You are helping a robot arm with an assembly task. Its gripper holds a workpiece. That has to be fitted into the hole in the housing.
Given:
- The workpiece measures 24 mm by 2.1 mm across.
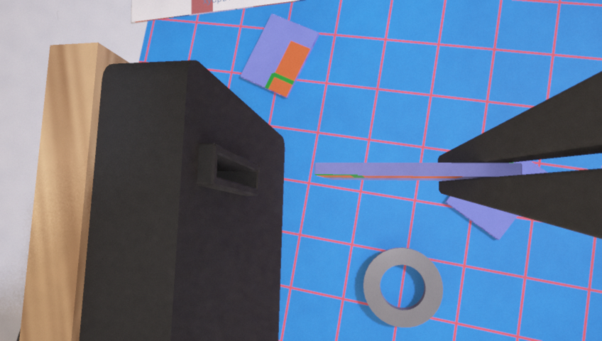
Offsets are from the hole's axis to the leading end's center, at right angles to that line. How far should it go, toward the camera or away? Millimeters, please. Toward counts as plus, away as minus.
-5.1 mm

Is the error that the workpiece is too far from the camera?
No

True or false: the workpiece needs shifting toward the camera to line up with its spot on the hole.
False
